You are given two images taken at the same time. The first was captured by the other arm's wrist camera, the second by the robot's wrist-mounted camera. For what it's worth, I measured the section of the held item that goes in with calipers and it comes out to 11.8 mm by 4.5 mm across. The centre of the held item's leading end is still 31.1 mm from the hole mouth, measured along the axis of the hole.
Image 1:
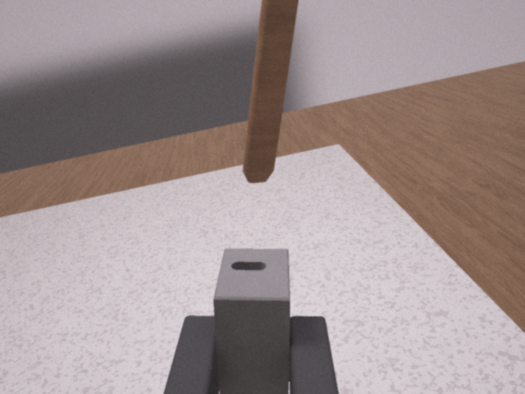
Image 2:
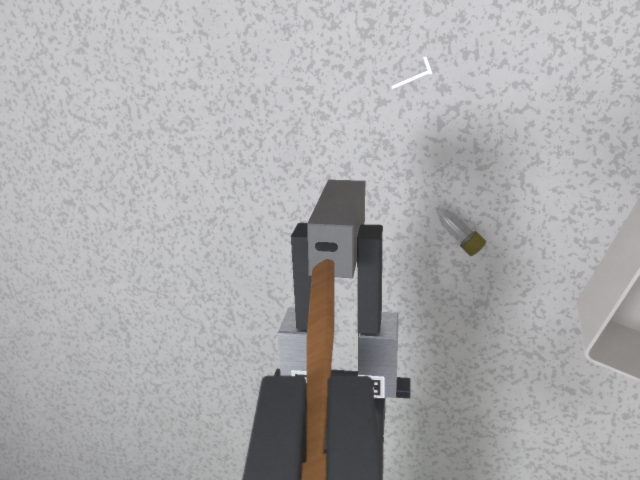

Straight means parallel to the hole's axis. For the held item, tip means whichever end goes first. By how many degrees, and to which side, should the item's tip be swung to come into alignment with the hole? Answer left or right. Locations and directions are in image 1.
8 degrees, right

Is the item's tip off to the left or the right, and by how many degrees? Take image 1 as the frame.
The left, 8°
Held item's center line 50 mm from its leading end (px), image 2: [321, 318]

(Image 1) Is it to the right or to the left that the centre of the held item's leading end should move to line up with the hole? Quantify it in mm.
Left, 4 mm

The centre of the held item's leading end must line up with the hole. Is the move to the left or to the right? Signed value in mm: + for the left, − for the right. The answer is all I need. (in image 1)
+4

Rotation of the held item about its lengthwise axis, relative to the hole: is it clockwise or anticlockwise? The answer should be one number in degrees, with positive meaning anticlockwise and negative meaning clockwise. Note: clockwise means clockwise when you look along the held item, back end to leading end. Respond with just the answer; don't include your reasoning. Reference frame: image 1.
+31

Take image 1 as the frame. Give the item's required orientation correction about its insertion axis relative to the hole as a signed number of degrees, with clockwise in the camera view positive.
31°
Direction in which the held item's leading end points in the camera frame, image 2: [0.03, -0.40, 0.91]
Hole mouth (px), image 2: [326, 246]
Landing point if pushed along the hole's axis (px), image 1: [258, 258]
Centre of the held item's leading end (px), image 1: [257, 181]
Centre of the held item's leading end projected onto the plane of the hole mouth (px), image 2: [332, 238]
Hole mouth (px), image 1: [248, 265]
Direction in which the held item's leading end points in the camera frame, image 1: [-0.12, 0.91, 0.41]
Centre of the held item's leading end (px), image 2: [323, 263]
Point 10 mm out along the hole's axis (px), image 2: [323, 254]

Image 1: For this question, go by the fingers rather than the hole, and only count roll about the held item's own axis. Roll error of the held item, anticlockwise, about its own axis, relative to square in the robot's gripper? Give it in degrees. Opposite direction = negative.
+31

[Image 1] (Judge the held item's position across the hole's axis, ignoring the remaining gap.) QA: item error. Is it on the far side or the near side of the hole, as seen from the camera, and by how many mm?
Far side, 5 mm
